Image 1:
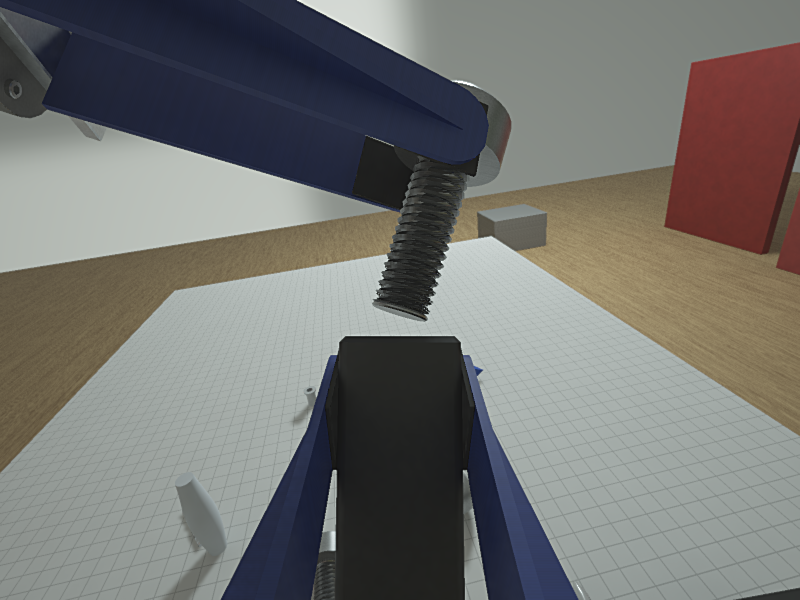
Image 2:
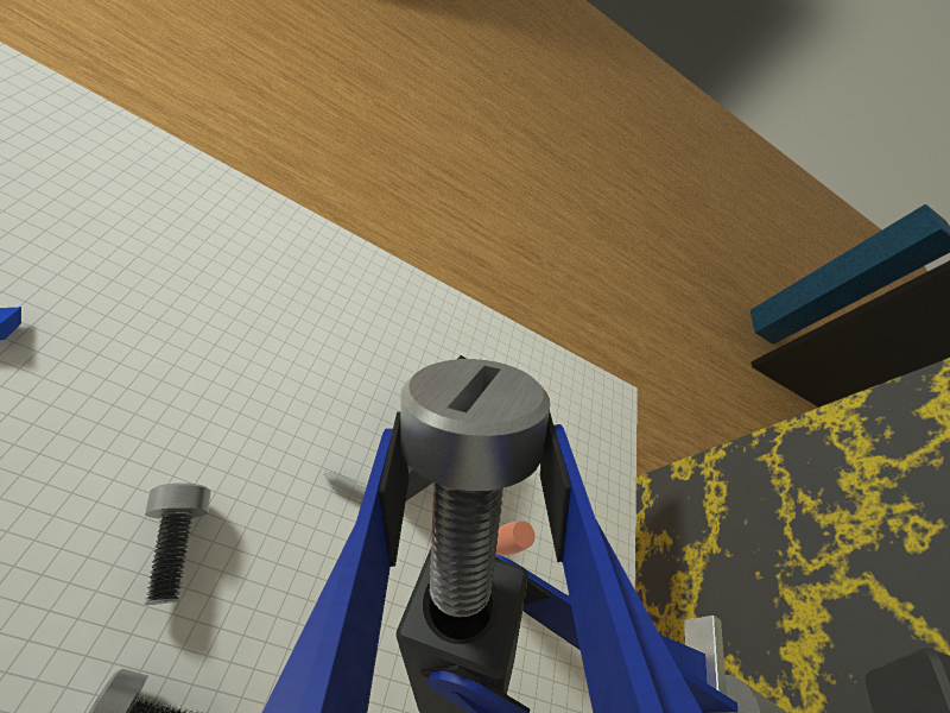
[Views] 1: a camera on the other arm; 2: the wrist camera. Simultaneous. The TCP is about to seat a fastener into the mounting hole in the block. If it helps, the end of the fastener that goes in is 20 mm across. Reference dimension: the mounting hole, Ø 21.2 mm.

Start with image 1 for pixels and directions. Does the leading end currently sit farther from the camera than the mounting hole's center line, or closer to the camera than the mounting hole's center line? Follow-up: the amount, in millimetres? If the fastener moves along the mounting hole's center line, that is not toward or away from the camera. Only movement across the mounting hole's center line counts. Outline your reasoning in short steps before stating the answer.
Image 1: leading end at (399, 313), mounting hole at (398, 336)
Image 2: leading end at (460, 590), mounting hole at (460, 601)
Let g be the gap along the axis, d the offset away from image 1's camera, and s the offset to the right in image 1
s ≈ 0.3 mm
In image 1 it looks 7.7 mm out along the axis: 1.0 g - 0.01 d = 7.7
In image 2 it looks 0.0 mm across the axis (right is positive): -0.93 d + 0.37 s = 0.0
Solving: g = 7.7 mm, d = 0.1 mm
Answer: Farther, 0.1 mm
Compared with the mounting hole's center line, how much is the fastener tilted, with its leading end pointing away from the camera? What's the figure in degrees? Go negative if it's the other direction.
-1
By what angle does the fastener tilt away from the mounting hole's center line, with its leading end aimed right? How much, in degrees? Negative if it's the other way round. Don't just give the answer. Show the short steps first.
Leading end at (399, 313)
50 mm back along its center line: (440, 176)
If it were straight, that would be at (399, 168)
The difference has a component of 41.4 px right
At about 2.89 px/mm, that's 41.4 / 2.89 = 14.3 mm
Its back end leans asin(14.3 / 50) = 17° that way, so its leading end points left
Answer: -17
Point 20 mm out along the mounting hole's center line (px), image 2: (459, 573)
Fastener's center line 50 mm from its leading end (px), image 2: (470, 462)
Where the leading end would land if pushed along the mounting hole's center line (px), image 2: (461, 600)
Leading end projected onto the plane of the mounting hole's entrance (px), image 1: (399, 336)
